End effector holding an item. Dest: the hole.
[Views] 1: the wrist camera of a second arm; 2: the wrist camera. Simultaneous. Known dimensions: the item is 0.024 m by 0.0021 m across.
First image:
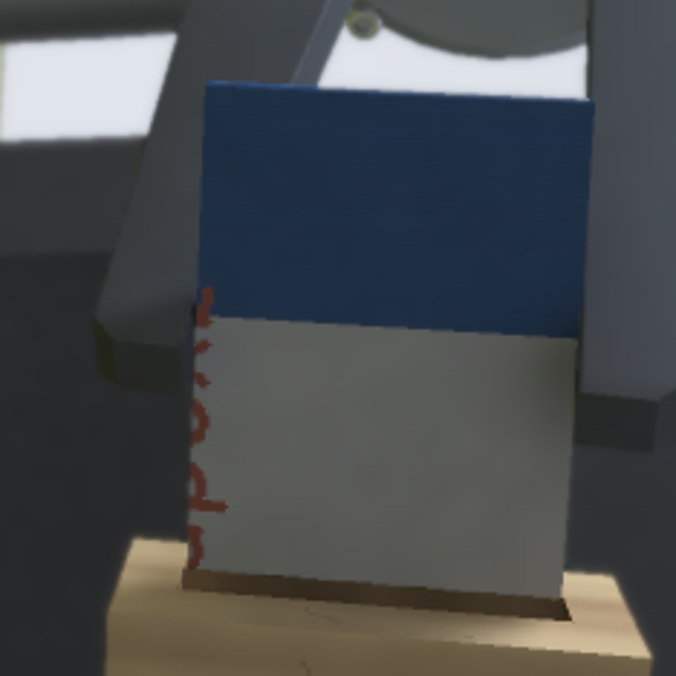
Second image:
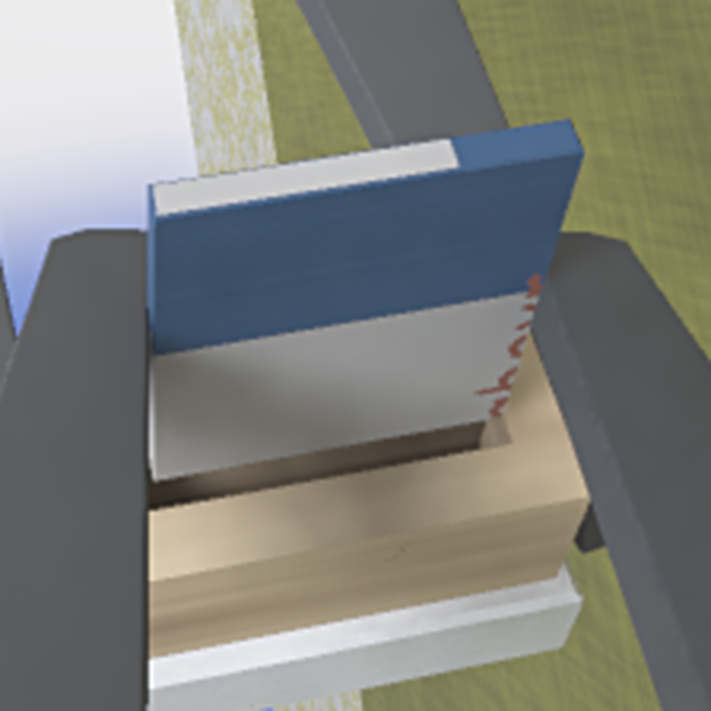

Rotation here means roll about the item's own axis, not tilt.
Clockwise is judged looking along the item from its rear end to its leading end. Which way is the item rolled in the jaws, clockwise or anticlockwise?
anticlockwise
